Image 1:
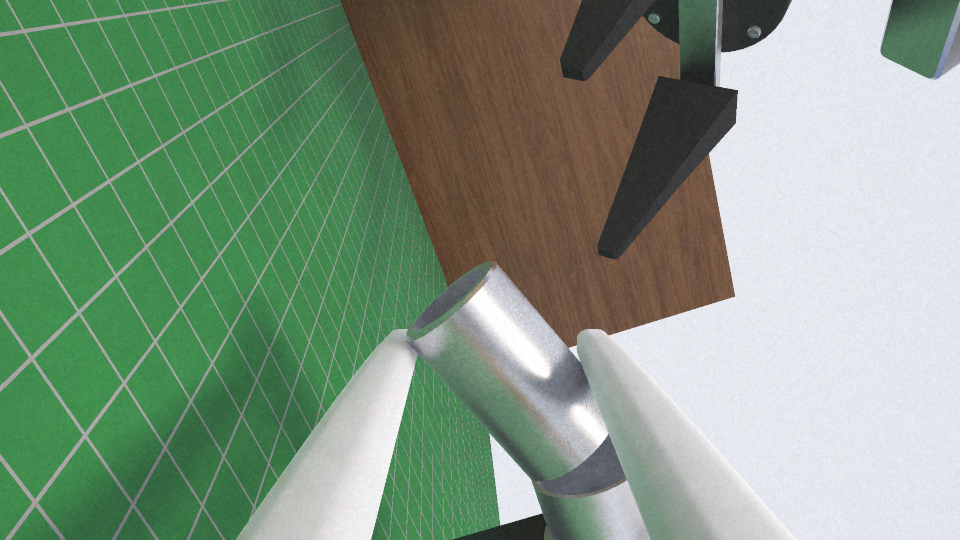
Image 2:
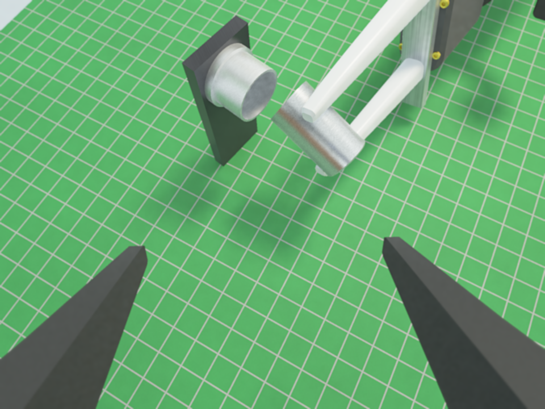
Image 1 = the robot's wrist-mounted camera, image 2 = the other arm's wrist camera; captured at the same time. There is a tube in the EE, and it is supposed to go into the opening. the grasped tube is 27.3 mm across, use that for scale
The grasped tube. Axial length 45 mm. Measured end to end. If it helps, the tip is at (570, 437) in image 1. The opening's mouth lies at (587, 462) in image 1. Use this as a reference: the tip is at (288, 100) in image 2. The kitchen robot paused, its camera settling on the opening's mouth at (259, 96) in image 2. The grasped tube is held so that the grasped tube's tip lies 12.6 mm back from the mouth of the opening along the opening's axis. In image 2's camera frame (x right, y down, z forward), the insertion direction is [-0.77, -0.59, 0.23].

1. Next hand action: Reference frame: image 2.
Tilt the tube's back end 10° toward the top of the picture and 19° nearer to the camera, pivoting on its tip. Move the tube 6.5 mm toward the bottom of the picture and 6.3 mm nearer to the camera. Then slide it straight in.
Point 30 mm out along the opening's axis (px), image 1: (553, 357)
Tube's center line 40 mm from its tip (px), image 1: (463, 315)
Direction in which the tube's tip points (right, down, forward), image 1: [0.64, 0.75, 0.18]
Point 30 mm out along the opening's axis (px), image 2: (304, 127)
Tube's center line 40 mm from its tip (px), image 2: (340, 152)
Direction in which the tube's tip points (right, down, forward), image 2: [-0.72, -0.68, -0.13]
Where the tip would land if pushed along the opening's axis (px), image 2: (269, 88)
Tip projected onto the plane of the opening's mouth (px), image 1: (584, 482)

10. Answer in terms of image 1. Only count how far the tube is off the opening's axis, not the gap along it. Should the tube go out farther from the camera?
Yes

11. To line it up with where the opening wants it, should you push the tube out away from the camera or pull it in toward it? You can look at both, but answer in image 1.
Push out
